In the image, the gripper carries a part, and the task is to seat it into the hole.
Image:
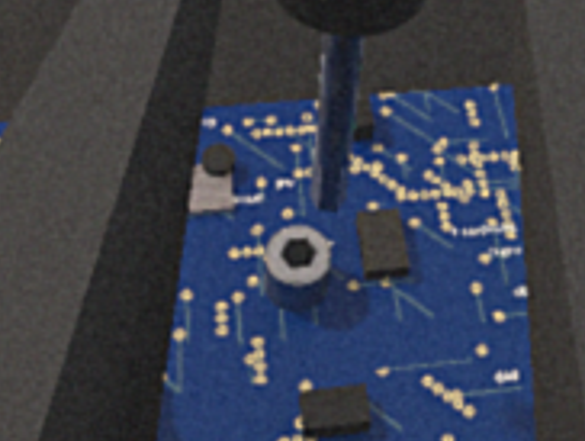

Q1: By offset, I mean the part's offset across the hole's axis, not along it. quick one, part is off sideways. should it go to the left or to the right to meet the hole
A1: to the left
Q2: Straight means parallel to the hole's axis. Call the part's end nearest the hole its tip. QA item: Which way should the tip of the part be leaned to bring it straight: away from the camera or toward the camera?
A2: The tip should be leaned 3° toward the camera.
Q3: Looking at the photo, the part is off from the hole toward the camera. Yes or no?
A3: Yes
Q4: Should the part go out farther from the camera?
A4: Yes
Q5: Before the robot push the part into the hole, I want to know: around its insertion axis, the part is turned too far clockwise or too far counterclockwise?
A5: Too far clockwise
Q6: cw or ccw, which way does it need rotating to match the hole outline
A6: ccw
